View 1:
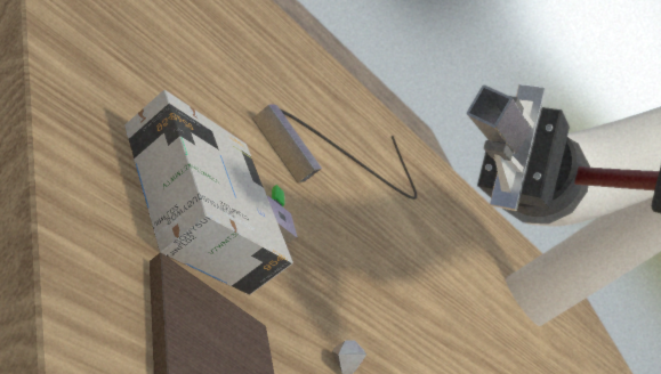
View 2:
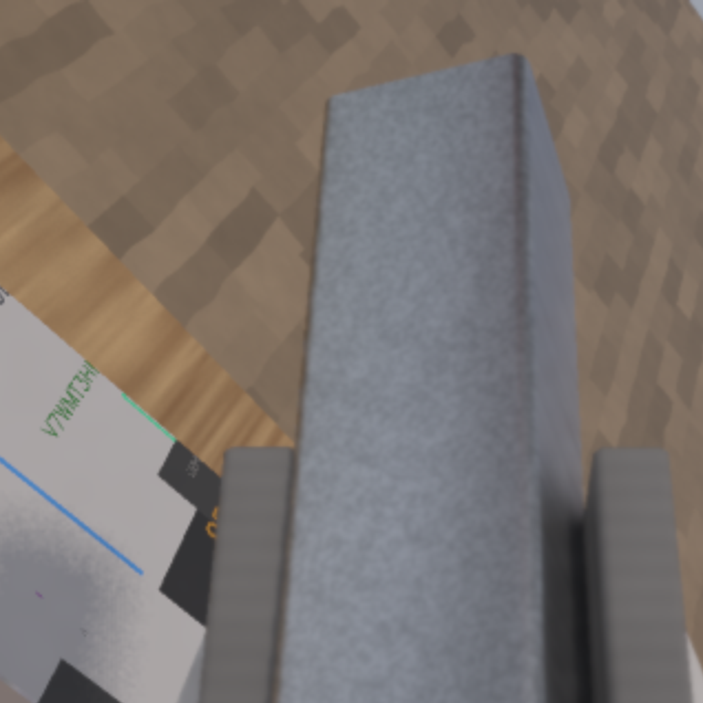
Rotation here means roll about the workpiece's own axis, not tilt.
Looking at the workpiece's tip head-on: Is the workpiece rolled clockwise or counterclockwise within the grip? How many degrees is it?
Clockwise, 17°
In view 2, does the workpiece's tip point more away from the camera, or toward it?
Away
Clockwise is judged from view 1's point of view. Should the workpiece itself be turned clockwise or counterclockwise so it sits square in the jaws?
Counterclockwise
